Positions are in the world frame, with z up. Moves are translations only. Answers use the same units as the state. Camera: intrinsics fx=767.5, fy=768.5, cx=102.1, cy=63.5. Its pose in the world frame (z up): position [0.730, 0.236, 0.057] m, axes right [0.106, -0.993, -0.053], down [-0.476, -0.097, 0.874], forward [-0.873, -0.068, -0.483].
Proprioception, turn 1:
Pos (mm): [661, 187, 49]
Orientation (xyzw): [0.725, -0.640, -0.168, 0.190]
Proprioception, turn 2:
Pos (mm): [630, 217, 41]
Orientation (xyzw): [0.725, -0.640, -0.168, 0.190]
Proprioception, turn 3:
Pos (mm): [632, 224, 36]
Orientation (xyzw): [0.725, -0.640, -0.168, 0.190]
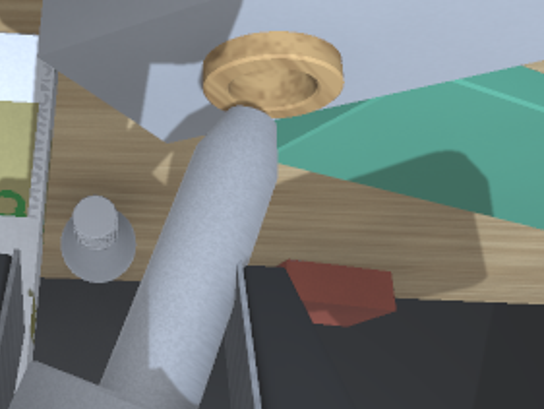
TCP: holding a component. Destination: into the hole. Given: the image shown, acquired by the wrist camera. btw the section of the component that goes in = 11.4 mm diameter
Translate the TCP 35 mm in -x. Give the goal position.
[597, 224, 36]
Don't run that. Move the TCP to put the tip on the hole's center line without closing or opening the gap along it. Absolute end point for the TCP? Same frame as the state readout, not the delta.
[637, 222, 36]
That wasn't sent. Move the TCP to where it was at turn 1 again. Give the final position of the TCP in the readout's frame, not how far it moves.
[661, 187, 49]
